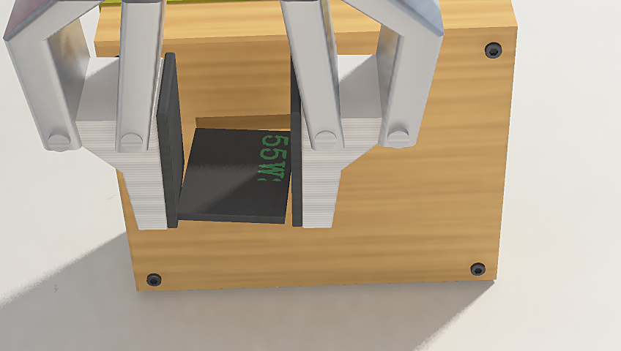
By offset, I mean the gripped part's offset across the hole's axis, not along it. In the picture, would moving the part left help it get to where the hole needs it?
No
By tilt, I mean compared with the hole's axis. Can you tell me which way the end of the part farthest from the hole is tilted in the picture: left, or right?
Left
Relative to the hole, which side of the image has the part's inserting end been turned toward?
Right
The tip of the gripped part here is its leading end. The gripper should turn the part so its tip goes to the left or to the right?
So the tip goes to the left.
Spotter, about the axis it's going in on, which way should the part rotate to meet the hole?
Counterclockwise
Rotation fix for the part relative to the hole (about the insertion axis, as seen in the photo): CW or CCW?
CCW
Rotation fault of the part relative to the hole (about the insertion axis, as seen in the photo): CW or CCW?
CW
